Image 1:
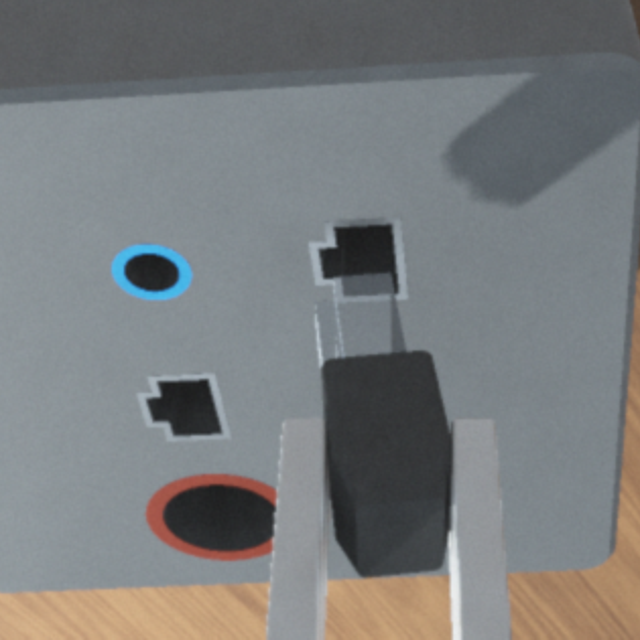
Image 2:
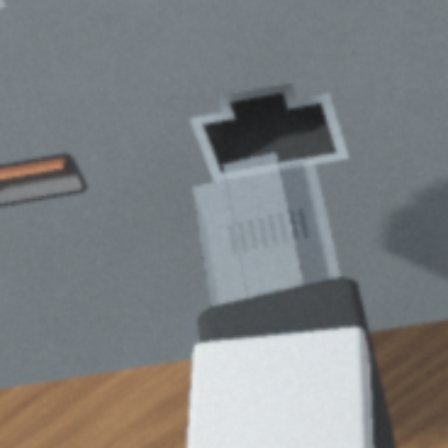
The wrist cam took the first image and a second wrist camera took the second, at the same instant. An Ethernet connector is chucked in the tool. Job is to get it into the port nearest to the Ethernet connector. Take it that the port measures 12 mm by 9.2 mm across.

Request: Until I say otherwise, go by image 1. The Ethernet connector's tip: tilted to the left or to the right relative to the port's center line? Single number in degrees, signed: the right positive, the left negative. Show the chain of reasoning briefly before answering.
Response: Tip at (362, 313)
30 mm back along its center line: (395, 507)
If it were straight, that would be at (357, 538)
The difference has a component of 36.7 px to the right
At about 10.23 px/mm, that's 36.7 / 10.23 = 3.6 mm
Its tail end leans asin(3.6 / 30) = 7° that way, so its tip points to the left
Answer: -7
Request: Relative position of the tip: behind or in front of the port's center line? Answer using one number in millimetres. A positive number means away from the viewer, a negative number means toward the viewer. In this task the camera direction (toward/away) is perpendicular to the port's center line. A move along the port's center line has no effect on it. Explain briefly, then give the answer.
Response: Image 1: tip at (362, 313), port at (367, 261)
Image 2: tip at (258, 192), port at (270, 138)
Let g be the gap along the axis, d the offset away from image 1's camera, and s the offset to the right in image 1
s ≈ -0.4 mm
In image 1 it looks 6.1 mm out along the axis: 0.71 g + 0.71 d = 6.1
In image 2 it looks -1.0 mm across the axis (right is positive): -0.99 d + 0.15 s = -1.0
Solving: g = 7.6 mm, d = 0.9 mm
Answer: 0.9
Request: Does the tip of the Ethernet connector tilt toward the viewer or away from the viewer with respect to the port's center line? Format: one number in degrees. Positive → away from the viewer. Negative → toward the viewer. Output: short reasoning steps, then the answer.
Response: Tip at (362, 313)
30 mm back along its center line: (395, 507)
If it were straight, that would be at (357, 538)
The difference has a component of 26.4 px toward the viewer
At about 5.82 px/mm, that's 26.4 / 5.82 = 4.5 mm
Its tail end leans asin(4.5 / 30) = 9° that way, so its tip points away from the viewer
Answer: 9
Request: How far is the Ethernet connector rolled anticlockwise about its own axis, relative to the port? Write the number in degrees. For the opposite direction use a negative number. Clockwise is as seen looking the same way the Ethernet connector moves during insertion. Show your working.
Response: Across its tip, its midline runs from (325, 316) to (399, 310)
Matched to the port, that would run from (325, 318) to (399, 307)
So it's rolled about 4° clockwise
Answer: -4
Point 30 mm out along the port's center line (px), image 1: (363, 467)
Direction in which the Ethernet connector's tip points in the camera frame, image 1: [-0.12, -0.53, 0.84]
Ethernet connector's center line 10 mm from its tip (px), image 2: (275, 279)
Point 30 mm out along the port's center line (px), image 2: (266, 388)
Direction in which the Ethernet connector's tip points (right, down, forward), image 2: [-0.17, -0.71, 0.68]
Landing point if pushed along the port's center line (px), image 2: (260, 136)
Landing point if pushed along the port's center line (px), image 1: (363, 266)
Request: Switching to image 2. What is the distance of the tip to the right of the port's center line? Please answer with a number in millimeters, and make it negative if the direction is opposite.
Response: -1.0
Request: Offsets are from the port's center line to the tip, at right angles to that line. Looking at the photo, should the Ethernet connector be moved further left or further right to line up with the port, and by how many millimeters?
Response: Further right, 1.0 mm
